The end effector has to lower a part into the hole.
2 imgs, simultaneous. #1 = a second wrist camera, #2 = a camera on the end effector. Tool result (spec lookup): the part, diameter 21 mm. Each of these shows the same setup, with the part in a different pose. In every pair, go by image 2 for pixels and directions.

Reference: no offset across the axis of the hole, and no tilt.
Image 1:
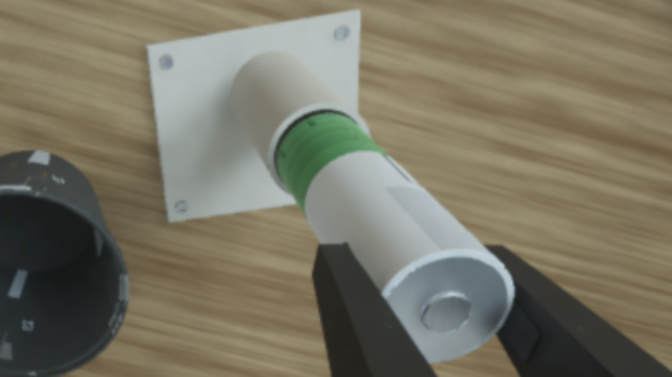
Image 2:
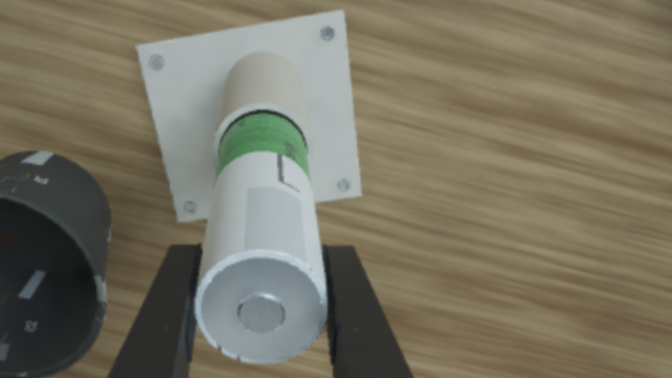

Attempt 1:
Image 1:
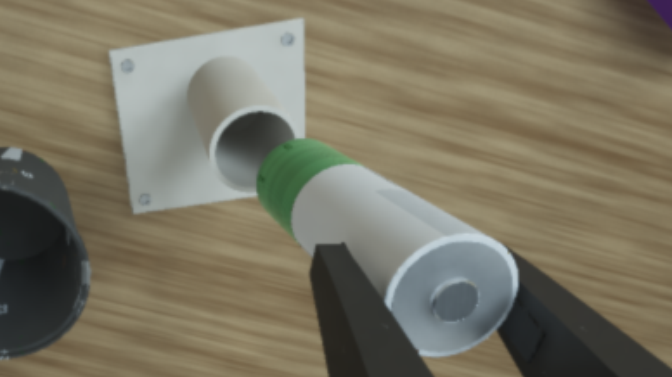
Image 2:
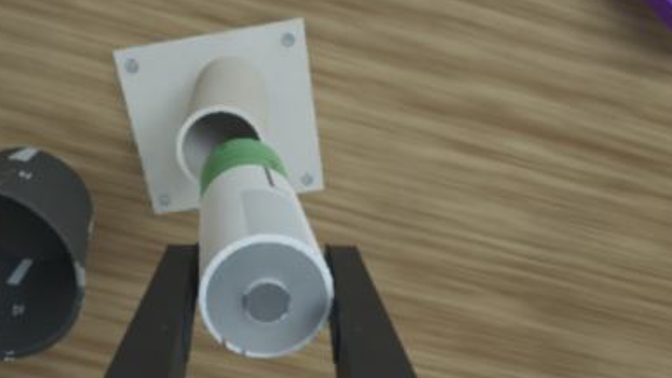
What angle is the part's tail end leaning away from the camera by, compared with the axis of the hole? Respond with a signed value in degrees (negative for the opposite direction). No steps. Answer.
-8

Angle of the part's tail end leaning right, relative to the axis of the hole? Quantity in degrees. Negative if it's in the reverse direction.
+4
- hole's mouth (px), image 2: (222, 150)
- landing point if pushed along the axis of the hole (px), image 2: (245, 151)
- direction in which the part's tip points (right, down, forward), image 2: [-0.06, -0.40, 0.91]

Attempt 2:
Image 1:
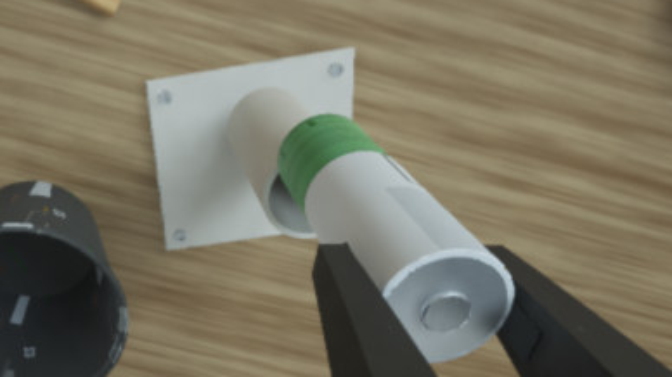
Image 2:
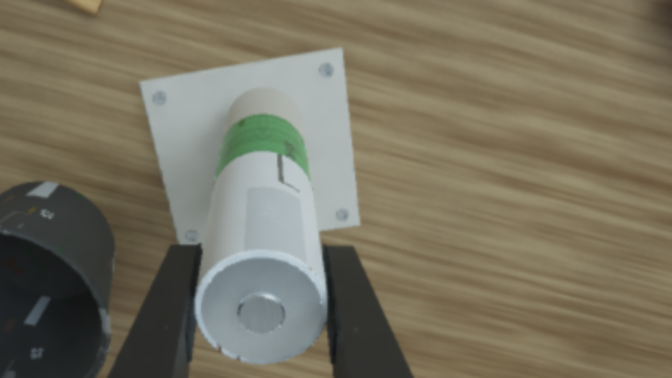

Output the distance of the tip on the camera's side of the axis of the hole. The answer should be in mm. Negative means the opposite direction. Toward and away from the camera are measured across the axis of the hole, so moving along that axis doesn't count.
+10.9

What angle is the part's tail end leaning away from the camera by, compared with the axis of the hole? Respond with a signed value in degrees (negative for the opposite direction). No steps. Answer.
0

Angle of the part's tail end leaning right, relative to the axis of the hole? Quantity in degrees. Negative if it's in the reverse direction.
0
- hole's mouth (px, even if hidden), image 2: (263, 195)
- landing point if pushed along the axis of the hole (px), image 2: (262, 153)
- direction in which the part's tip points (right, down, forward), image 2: [0.02, -0.50, 0.86]

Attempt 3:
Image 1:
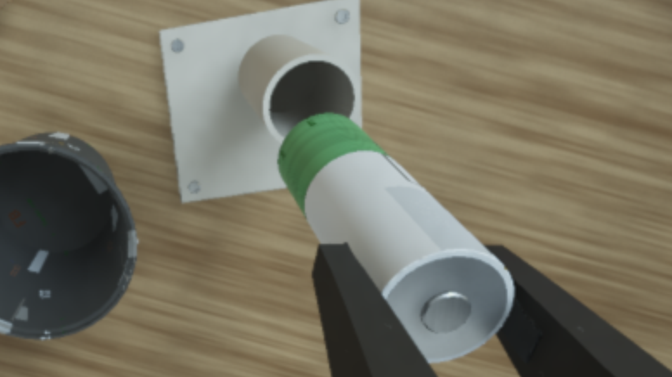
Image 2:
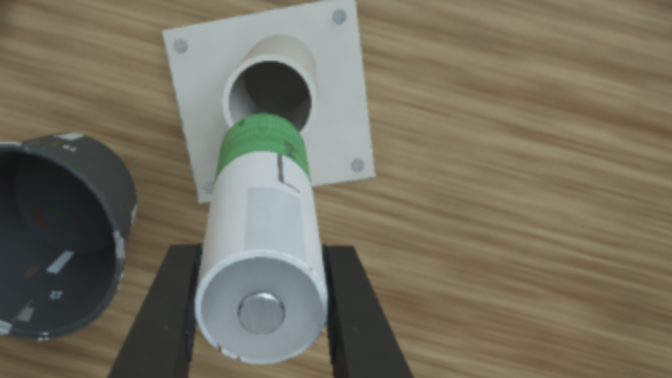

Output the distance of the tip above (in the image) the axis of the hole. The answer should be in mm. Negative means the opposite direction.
-9.1

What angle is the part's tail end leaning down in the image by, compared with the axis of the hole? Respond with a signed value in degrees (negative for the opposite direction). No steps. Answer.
+6

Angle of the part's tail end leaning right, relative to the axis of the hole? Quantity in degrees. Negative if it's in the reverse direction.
+4
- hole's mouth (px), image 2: (269, 103)
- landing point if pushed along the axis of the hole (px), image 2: (267, 138)
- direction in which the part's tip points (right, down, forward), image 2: [0.02, -0.50, 0.86]

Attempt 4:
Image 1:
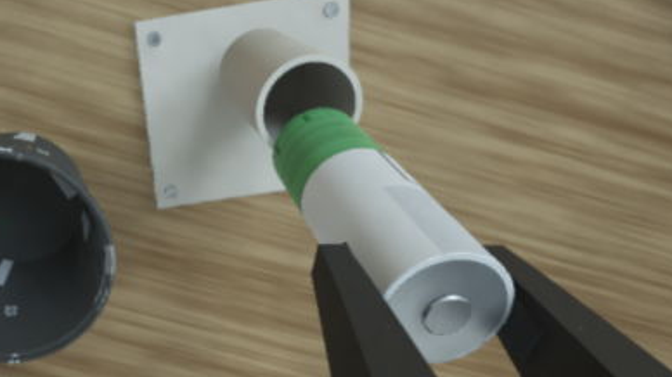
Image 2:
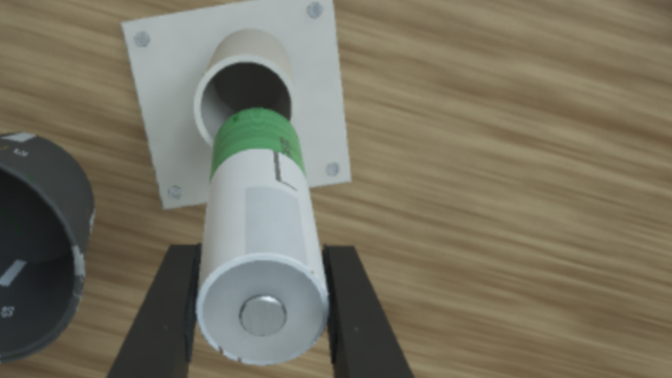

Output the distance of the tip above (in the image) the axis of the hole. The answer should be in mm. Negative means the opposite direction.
-9.6

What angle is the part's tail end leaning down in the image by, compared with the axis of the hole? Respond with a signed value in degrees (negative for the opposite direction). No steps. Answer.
+6

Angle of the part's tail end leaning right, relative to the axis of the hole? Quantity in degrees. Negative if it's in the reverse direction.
+1
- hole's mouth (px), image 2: (246, 109)
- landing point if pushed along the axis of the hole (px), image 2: (256, 149)
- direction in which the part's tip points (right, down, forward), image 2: [-0.01, -0.53, 0.85]
